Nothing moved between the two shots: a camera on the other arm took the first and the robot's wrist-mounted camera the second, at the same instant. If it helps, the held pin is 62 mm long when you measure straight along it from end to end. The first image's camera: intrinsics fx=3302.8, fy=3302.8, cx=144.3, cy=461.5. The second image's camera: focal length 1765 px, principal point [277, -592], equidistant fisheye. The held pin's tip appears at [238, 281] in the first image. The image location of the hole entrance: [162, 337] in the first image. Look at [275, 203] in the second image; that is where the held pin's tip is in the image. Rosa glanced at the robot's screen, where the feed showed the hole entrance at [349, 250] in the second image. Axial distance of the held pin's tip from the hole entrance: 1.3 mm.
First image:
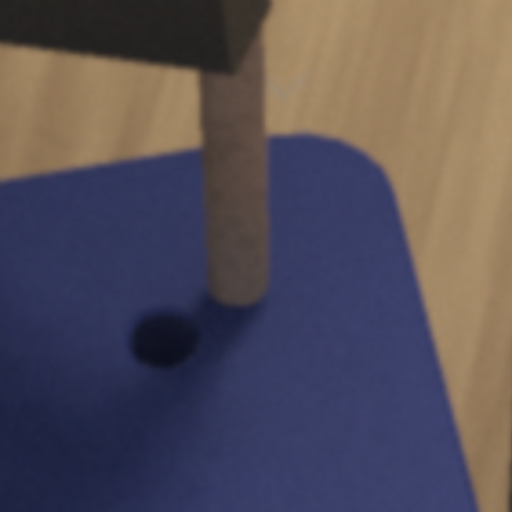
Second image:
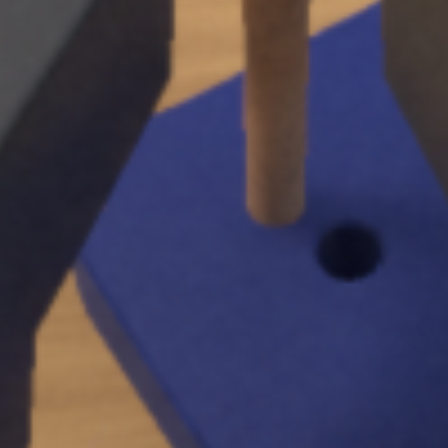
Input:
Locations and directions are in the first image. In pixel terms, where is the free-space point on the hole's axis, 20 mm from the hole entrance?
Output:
[141, 152]
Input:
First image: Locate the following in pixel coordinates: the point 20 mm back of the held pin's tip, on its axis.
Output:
[232, 96]
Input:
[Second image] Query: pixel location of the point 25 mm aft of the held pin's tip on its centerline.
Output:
[276, 24]
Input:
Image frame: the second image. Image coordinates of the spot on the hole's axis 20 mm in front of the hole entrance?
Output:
[358, 127]
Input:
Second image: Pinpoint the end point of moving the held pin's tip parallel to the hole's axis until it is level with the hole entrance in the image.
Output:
[275, 210]
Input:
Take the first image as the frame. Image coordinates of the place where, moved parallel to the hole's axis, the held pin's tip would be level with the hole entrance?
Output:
[239, 293]
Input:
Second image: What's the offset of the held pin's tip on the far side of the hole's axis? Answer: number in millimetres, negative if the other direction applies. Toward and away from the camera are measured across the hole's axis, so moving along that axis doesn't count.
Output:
3.4
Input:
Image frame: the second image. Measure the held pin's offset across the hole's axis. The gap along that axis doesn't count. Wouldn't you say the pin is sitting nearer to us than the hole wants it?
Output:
No
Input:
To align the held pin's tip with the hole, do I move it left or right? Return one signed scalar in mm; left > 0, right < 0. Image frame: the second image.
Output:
-5.9
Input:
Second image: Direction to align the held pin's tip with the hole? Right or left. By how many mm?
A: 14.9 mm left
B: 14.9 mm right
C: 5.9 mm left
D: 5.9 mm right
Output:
D
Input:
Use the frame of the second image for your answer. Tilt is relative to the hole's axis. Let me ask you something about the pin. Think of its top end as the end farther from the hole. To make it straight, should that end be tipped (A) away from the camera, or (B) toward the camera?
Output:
B
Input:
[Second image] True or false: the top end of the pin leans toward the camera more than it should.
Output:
False
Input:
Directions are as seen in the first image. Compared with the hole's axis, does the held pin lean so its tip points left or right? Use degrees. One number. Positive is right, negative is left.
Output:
-2
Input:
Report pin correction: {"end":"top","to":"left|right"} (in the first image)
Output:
{"end":"top","to":"left"}
